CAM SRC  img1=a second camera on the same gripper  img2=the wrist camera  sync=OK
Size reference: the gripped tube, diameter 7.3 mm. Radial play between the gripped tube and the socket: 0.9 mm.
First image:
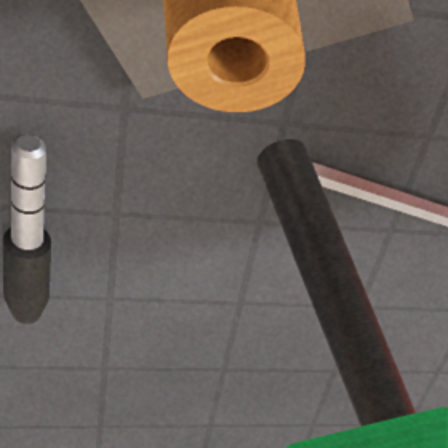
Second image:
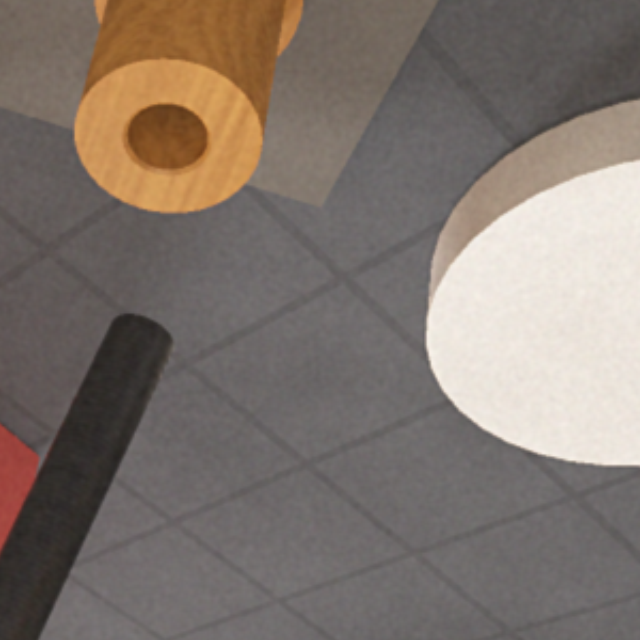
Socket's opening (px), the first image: (237, 62)
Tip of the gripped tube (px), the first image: (281, 156)
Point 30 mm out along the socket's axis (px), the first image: (255, 212)
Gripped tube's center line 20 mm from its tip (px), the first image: (329, 274)
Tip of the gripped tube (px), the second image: (142, 336)
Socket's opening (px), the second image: (166, 140)
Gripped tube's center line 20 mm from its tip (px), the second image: (69, 489)
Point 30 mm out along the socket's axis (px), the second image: (123, 341)
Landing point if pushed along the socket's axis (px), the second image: (173, 183)
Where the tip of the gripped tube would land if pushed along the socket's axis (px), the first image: (265, 39)
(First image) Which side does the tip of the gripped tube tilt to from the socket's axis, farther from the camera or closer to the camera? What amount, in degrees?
8° closer
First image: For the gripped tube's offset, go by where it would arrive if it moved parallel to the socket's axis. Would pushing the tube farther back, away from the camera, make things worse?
No
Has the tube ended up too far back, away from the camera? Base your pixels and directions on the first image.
No
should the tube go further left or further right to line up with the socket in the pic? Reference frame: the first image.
further left
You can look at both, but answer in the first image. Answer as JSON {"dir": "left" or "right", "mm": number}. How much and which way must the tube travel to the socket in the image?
{"dir": "left", "mm": 4.7}
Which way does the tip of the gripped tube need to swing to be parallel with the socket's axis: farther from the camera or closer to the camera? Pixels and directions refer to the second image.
Farther
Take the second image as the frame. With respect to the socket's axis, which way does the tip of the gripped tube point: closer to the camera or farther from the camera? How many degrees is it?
8° closer
